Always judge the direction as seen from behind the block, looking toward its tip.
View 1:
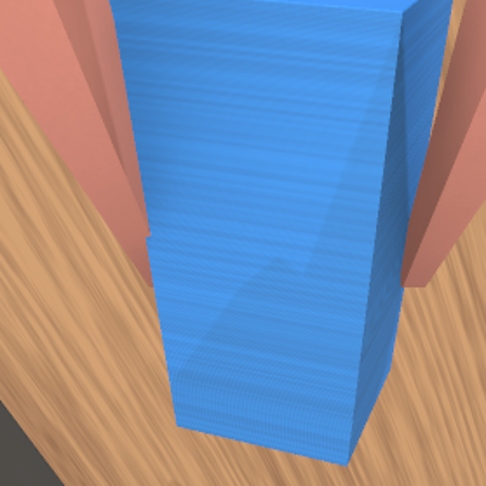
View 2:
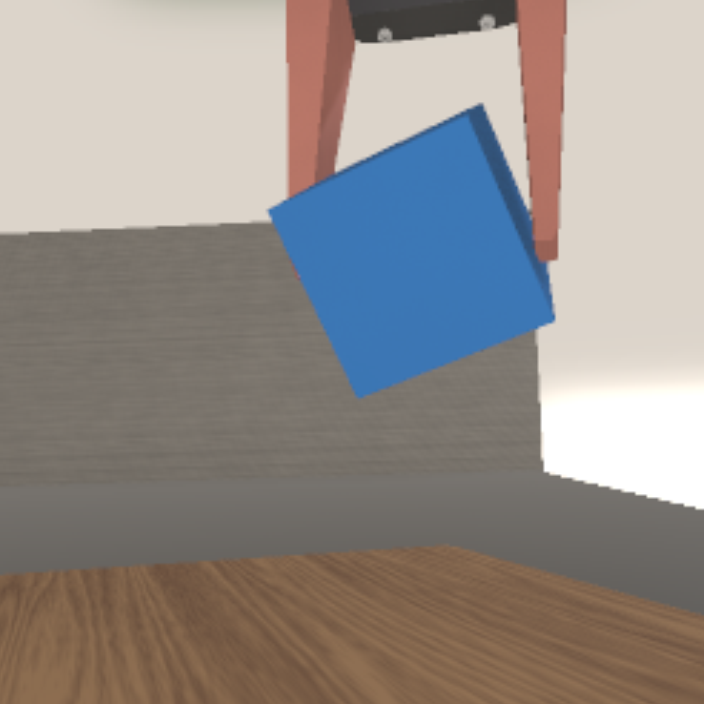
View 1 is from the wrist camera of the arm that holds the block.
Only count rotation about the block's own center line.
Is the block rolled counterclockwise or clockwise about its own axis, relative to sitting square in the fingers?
Clockwise
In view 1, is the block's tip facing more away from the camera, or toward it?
Away
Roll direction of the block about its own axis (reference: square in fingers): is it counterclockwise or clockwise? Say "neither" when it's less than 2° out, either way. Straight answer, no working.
Clockwise
